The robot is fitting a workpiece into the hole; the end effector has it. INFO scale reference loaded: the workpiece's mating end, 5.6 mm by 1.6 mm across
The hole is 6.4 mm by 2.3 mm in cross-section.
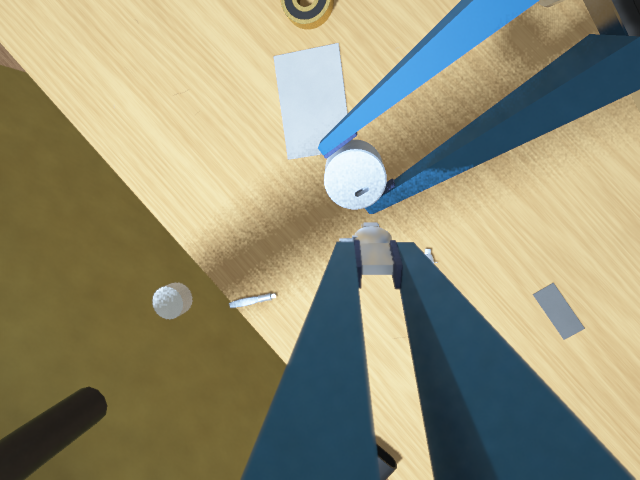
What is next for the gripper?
Twist the workpiece 30° counterclockwise, as seen from its back end. Move the workpiece 1.1 mm left. Then slide it straight in.

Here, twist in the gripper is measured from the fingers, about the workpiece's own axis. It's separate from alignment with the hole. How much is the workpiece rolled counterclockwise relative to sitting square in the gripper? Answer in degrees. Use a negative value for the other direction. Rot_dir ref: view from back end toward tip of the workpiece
1

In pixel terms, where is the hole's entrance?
(361,191)

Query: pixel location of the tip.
(370,224)

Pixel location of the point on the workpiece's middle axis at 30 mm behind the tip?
(377,267)

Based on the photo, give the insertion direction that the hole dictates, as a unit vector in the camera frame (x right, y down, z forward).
[0.04, -0.41, 0.91]

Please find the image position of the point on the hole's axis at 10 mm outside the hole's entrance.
(363,199)

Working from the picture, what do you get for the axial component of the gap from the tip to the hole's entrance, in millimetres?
36.5 mm

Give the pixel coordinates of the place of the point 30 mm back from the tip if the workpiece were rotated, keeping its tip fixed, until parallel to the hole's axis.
(377,267)

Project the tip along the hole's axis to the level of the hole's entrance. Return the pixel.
(364,190)

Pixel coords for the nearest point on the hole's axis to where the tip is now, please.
(366,226)
